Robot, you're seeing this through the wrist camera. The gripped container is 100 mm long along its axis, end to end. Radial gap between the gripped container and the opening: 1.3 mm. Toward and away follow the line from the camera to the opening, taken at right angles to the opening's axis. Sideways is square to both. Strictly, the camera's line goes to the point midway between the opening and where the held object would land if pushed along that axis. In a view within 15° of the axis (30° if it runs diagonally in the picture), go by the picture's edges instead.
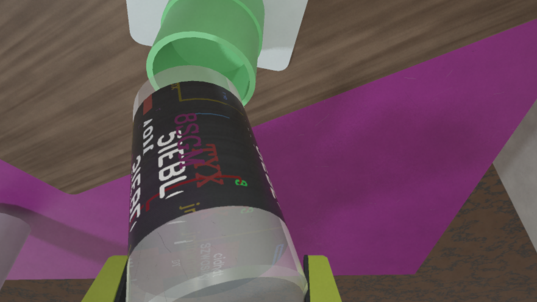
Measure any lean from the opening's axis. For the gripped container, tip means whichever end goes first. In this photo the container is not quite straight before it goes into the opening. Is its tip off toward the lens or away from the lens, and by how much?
Away from the lens, 13°
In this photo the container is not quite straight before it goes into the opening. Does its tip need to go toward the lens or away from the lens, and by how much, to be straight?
Toward the lens, 13°
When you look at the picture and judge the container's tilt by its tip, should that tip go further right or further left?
The tip should go further right.
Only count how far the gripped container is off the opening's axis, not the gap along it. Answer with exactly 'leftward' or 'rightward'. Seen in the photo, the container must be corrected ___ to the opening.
rightward
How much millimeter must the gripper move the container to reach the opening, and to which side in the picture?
2.1 mm to the right
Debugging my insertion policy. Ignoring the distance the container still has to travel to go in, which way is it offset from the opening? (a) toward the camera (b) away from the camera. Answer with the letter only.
a
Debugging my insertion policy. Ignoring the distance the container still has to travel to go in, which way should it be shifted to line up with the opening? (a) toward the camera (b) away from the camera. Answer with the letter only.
b
